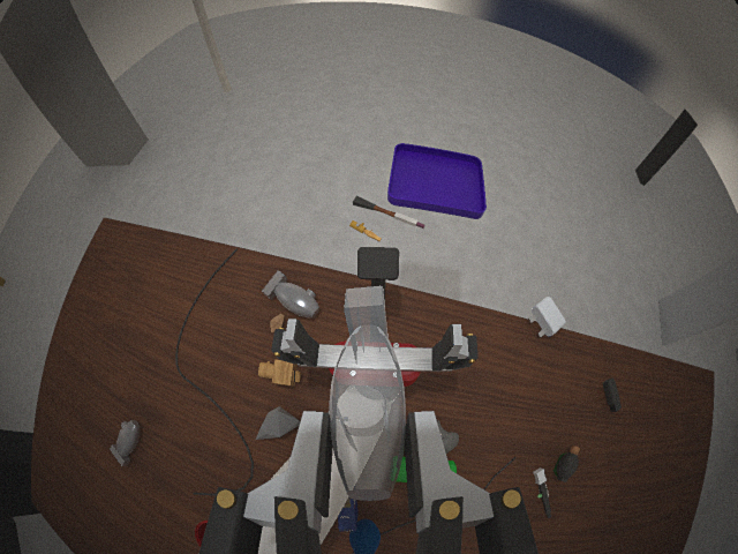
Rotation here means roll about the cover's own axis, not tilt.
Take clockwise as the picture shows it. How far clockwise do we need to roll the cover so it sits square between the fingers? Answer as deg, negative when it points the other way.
+6
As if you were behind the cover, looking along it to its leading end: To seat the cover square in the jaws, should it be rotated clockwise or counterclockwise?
Clockwise
